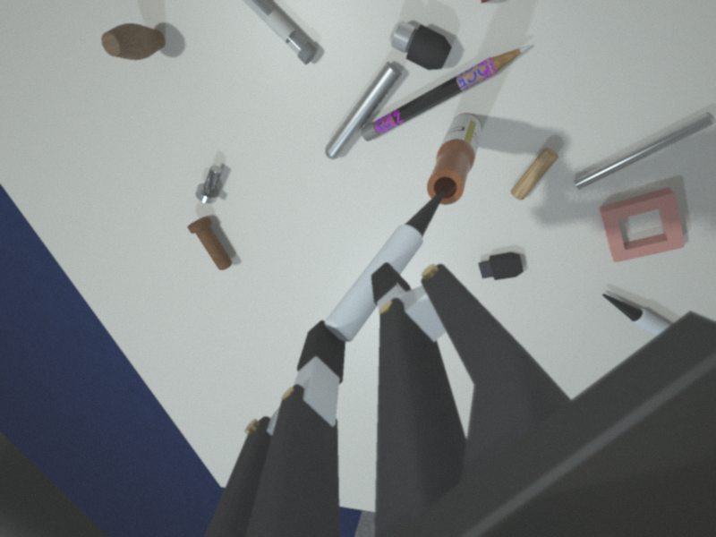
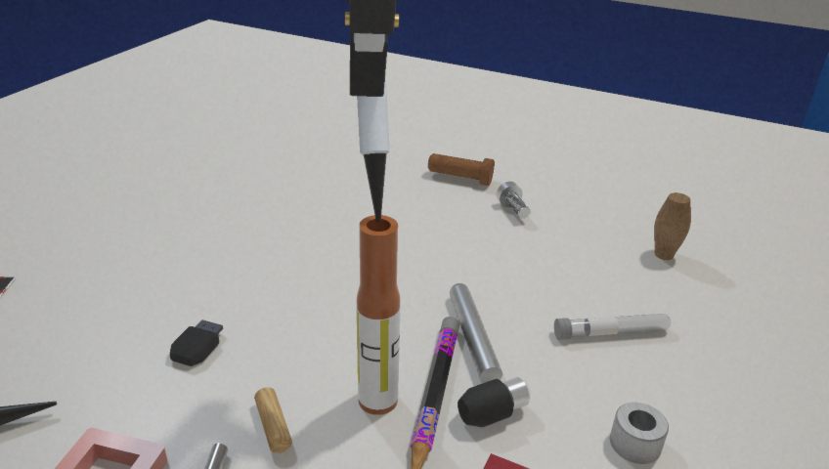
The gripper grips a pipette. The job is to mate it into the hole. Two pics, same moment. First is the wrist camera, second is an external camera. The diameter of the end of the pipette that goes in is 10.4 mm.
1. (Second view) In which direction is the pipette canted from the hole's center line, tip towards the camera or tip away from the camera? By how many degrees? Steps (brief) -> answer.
If it were straight, the pipette would be seen about 58° from end-on
It's seen about 90° from end-on
Its rear end leans 90 - 58 = 32° away from the camera, so its tip points towards the camera
Answer: Towards, 32 deg
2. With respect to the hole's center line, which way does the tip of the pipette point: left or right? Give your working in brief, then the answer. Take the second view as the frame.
Tip at (378, 222)
50 mm back along its center line: (372, 108)
If it were straight, that would be at (378, 116)
The difference has a component of 6.5 px left
At about 2.38 px/mm, that's 6.5 / 2.38 = 2.7 mm
Its rear end leans asin(2.7 / 50) = 3° that way, so its tip points right
Answer: Right
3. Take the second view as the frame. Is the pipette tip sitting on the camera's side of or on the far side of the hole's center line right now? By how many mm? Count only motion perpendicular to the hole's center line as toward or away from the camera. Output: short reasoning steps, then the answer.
The second view: tip at (378, 222), hole at (378, 225)
The first view: tip at (444, 188), hole at (445, 187)
Let g be the gap along the axis, d the offset away from the second view's camera, and s the offset to the right in the second view
s ≈ 0.0 mm
In the second view it looks 1.3 mm out along the axis: 0.85 g + 0.53 d = 1.3
In the first view it looks 0.1 mm across the axis (right is positive): -0.56 d - 0.83 s = 0.1
Solving: g = 1.6 mm, d = -0.2 mm
Answer: Camera's side, 0.2 mm
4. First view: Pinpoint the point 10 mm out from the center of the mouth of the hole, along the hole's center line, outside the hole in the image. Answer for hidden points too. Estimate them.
(442, 195)
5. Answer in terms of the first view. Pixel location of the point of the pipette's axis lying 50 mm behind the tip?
(386, 267)
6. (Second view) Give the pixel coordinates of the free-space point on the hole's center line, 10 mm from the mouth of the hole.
(378, 205)
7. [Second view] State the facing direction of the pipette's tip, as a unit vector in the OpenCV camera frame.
[0.05, 1.00, 0.02]
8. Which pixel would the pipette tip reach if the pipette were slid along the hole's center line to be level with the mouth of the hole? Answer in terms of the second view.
(378, 225)
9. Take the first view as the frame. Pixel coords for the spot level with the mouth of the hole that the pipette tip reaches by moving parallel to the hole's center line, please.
(445, 187)
